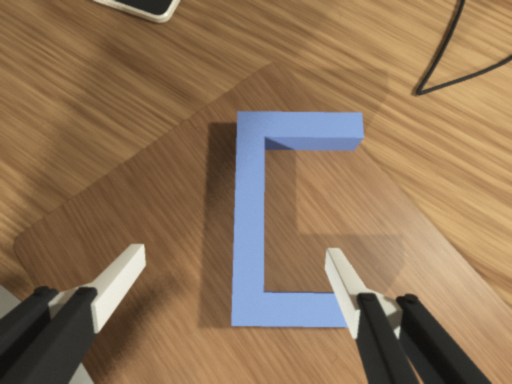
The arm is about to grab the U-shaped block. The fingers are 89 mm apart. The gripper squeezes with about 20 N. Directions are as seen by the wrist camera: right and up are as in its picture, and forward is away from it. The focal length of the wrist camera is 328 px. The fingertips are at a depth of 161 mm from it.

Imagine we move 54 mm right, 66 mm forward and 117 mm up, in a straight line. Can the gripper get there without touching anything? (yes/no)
yes

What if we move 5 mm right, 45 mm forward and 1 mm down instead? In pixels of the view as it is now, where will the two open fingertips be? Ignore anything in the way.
(177, 242) and (319, 245)

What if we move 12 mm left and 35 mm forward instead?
(144, 243) and (293, 246)

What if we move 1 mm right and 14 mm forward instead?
(155, 250) and (321, 253)

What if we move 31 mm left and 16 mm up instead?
(82, 221) and (262, 225)

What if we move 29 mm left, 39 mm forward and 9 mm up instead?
(118, 227) and (264, 230)

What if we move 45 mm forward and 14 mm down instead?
(169, 264) and (311, 267)

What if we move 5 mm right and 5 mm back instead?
(151, 258) and (339, 262)

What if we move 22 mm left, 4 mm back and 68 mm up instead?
(95, 114) and (281, 117)
